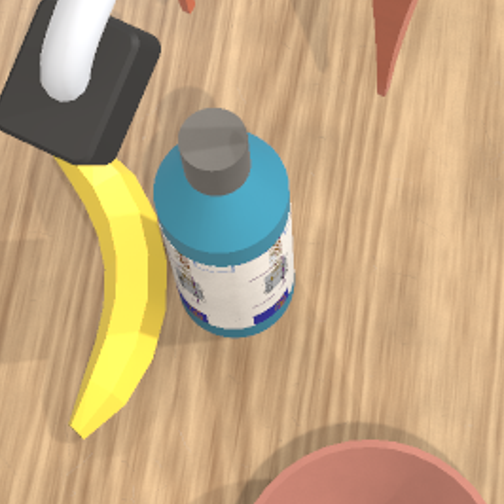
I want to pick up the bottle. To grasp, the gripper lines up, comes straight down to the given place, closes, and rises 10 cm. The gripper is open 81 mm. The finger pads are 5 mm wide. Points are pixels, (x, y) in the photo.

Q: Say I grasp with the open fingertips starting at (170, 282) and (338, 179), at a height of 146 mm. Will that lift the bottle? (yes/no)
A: no
